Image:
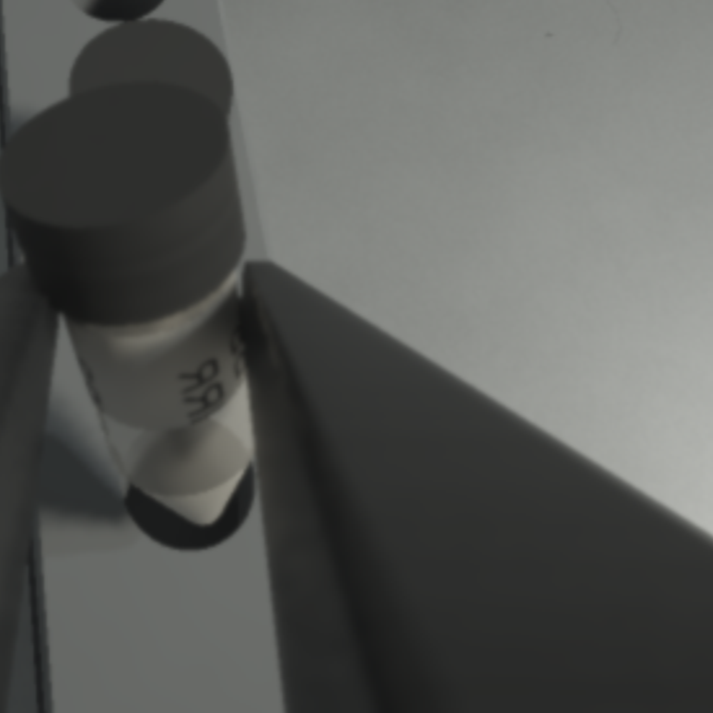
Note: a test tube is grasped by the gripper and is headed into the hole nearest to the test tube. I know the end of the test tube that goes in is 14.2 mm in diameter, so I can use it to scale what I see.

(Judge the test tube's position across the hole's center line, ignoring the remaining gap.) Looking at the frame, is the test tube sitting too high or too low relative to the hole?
Too low

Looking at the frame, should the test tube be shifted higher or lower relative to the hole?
Higher

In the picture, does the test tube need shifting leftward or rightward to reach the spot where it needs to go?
It needs shifting leftward.

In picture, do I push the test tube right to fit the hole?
No

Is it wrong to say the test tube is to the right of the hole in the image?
No

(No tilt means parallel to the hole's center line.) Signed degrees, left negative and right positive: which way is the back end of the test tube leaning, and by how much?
-11°

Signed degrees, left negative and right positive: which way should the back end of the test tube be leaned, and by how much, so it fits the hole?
+11°

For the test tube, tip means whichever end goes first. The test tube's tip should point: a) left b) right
a

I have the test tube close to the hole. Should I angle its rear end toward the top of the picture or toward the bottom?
Bottom

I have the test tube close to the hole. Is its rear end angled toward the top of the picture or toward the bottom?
Top

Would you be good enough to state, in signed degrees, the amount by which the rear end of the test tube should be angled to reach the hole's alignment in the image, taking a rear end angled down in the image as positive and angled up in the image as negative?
+23°
